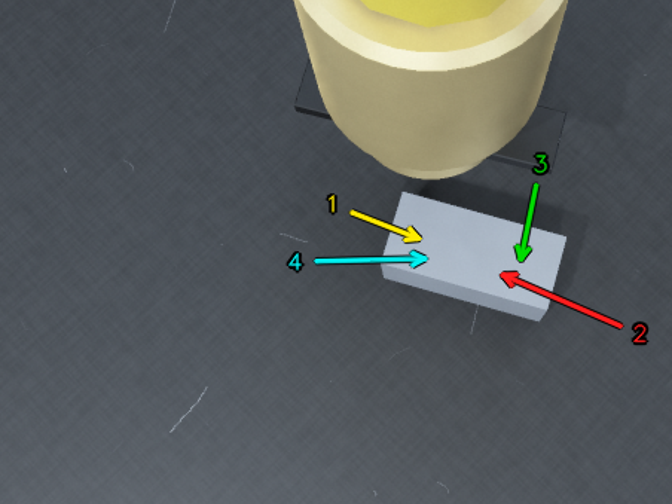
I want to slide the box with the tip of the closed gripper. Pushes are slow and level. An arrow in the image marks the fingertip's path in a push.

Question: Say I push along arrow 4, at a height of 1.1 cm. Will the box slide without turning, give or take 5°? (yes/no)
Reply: yes
